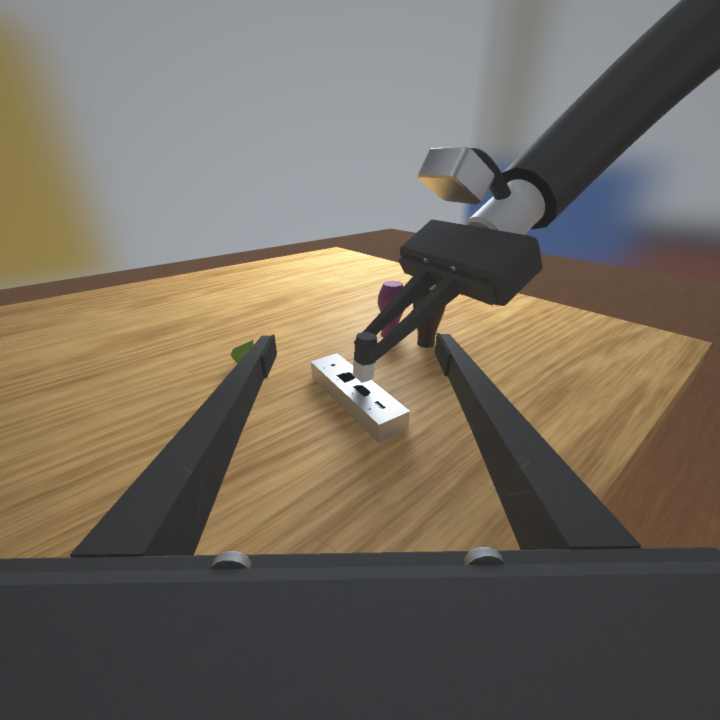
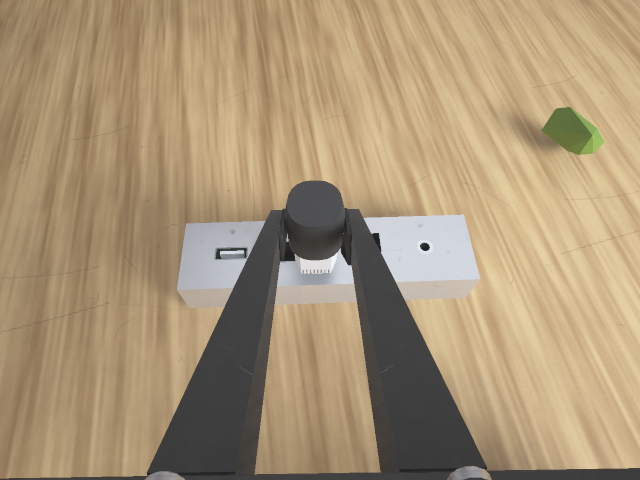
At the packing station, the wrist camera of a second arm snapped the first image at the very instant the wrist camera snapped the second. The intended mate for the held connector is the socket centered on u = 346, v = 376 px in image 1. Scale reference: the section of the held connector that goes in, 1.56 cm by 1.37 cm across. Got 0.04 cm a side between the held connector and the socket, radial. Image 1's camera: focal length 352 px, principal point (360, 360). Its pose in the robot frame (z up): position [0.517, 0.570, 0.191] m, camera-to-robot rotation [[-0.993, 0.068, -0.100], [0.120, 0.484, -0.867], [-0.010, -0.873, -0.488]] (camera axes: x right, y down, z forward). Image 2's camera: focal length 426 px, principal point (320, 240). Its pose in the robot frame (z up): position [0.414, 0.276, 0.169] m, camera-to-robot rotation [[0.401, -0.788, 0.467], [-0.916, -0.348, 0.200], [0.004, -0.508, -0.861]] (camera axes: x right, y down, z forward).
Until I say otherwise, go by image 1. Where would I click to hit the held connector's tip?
(363, 377)
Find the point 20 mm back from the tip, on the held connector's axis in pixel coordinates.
(365, 357)
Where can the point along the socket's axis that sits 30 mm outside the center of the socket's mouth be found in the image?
(345, 348)
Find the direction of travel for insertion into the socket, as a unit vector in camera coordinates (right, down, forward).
[0.01, 0.87, 0.49]
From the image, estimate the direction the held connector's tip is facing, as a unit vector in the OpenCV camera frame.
[-0.06, 0.89, 0.45]
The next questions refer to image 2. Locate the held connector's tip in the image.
(315, 256)
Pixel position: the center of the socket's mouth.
(360, 249)
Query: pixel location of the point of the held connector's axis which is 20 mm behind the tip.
(315, 233)
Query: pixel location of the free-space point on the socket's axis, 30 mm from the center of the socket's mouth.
(368, 206)
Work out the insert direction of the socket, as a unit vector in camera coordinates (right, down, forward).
[0.00, 0.51, 0.86]
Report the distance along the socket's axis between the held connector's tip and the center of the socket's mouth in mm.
6.5 mm
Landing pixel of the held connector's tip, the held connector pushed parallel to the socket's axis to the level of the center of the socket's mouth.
(315, 264)
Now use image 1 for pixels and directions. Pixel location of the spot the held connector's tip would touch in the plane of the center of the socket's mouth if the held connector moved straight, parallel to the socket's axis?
(363, 383)
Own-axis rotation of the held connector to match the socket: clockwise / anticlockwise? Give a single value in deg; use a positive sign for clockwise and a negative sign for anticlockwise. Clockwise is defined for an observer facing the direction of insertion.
-2
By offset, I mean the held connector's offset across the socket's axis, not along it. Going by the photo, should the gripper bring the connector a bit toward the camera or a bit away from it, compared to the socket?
A bit away from the camera, 12.4 mm.
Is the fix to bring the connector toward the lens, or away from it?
Away from the lens, 12.4 mm.
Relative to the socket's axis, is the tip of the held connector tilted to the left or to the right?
left
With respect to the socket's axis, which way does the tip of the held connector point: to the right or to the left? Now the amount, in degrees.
4 degrees left
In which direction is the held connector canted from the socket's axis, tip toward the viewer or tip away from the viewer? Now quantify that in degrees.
2 degrees toward
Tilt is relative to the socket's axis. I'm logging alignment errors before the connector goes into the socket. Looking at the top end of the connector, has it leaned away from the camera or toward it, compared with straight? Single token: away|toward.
away
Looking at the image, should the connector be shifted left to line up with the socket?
Yes
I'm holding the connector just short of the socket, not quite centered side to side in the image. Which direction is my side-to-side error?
Rightward.
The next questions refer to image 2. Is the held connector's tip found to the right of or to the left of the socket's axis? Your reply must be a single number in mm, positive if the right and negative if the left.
-17.4
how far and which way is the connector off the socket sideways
17.4 mm left
